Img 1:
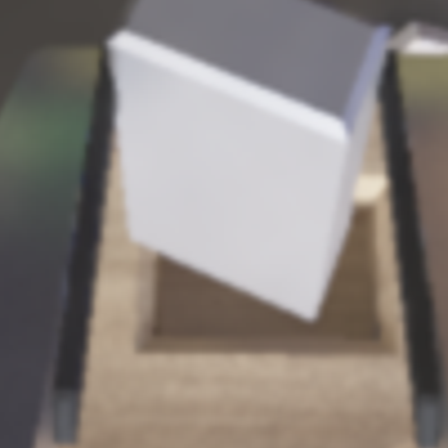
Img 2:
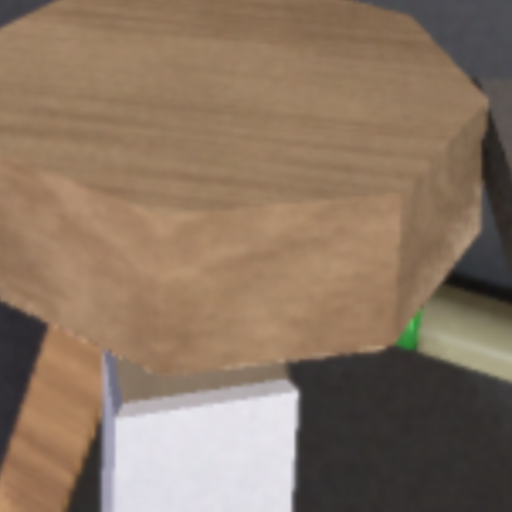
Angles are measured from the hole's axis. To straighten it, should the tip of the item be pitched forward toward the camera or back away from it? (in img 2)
The tip should be pitched back away from the camera.
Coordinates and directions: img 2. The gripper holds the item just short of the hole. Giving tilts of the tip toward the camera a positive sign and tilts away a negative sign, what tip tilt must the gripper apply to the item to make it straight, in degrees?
-6.8°
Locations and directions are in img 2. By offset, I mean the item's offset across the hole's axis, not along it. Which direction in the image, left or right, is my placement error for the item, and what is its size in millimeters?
Right, 3.0 mm
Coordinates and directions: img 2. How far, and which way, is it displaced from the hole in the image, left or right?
3.0 mm right
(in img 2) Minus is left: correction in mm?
-3.0 mm
